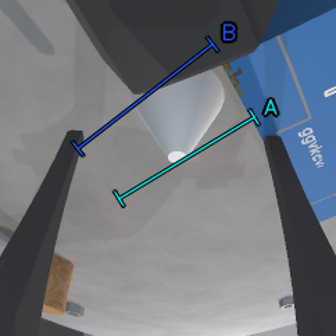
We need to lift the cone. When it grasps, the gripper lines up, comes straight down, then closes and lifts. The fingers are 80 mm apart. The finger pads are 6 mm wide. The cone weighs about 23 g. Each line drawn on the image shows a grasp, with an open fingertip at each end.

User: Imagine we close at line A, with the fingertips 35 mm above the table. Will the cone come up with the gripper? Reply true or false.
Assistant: false
